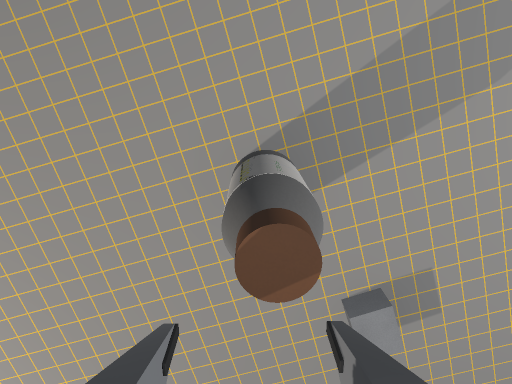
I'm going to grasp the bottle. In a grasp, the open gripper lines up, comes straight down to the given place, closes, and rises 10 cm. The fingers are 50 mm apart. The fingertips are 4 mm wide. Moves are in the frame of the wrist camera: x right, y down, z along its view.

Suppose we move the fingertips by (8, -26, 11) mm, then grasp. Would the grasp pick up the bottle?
Yes.
